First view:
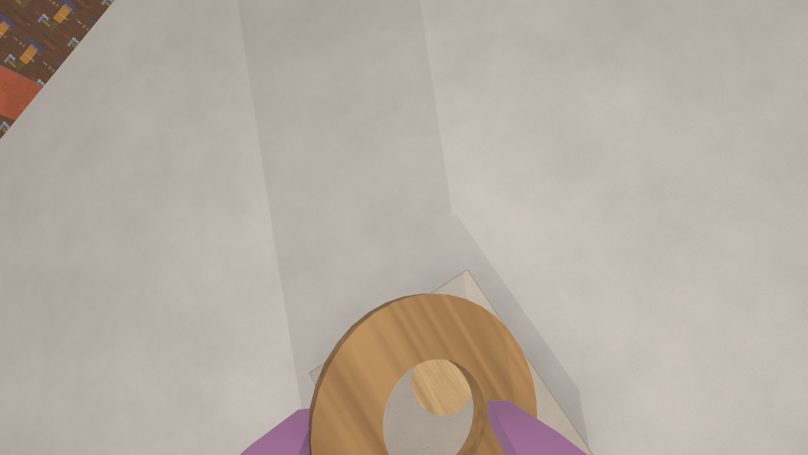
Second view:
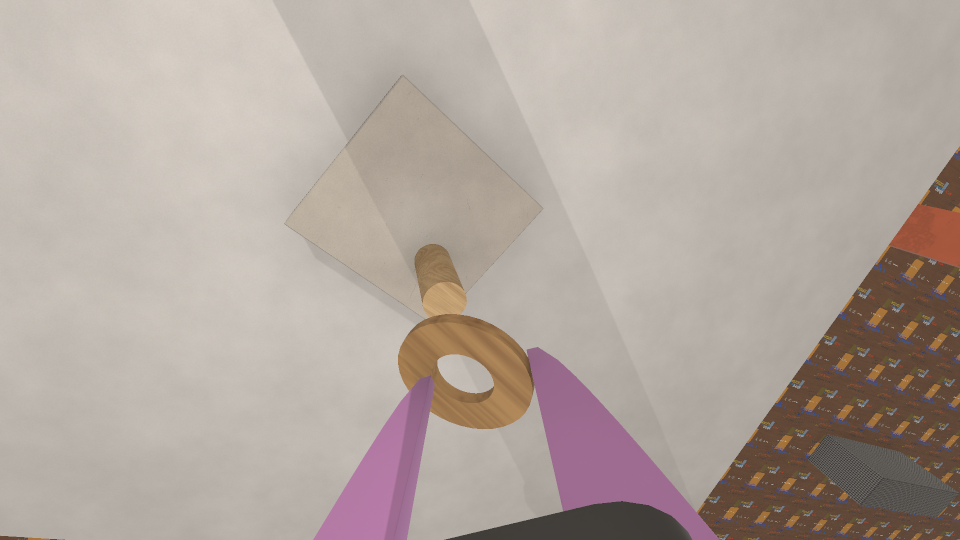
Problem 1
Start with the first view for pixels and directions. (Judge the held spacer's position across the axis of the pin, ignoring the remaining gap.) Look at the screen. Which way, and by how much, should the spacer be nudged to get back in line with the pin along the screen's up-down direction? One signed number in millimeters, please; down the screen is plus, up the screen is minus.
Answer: +5.8 mm

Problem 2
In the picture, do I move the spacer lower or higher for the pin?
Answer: Move it lower in the picture.

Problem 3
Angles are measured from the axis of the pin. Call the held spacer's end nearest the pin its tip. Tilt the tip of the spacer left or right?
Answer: Right

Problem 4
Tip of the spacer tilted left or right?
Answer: Left
